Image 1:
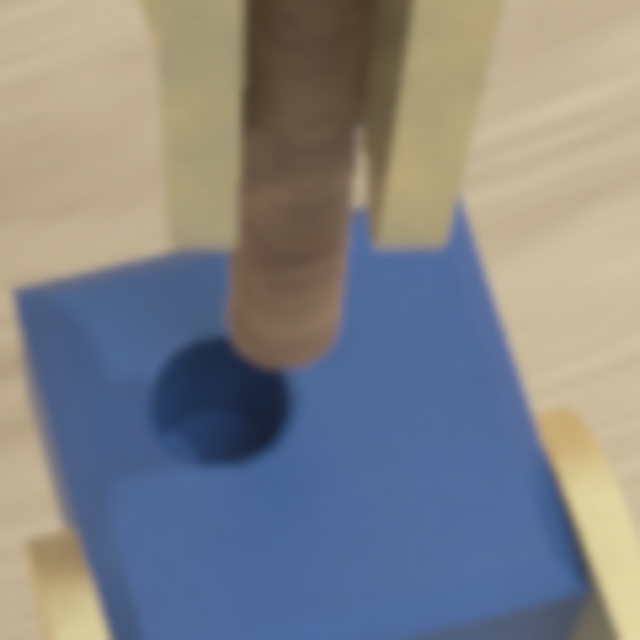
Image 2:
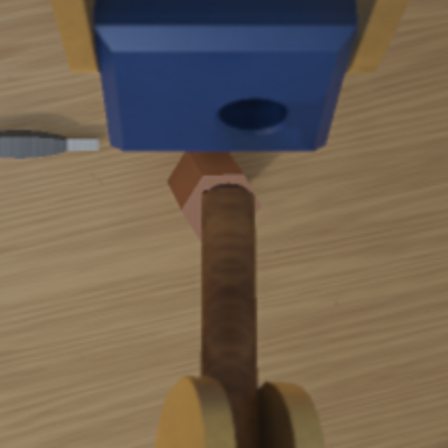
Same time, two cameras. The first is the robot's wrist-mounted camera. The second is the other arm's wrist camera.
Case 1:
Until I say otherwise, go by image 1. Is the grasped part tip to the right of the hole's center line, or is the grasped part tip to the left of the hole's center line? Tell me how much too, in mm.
3.5 mm right

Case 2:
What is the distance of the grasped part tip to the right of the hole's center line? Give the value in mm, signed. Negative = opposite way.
+3.5

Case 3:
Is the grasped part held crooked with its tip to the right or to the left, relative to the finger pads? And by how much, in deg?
0°
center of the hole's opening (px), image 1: (220, 396)
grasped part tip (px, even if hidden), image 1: (283, 326)
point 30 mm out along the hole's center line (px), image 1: (224, 156)
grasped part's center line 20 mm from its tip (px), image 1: (295, 147)
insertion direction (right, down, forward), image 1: [0.00, 0.30, 0.95]
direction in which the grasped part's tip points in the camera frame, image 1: [-0.01, 0.33, 0.94]
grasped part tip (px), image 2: (228, 190)
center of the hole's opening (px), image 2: (253, 117)
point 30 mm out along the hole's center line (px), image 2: (259, 348)
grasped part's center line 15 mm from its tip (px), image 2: (228, 309)
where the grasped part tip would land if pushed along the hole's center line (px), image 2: (226, 113)
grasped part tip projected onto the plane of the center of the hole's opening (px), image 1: (278, 401)
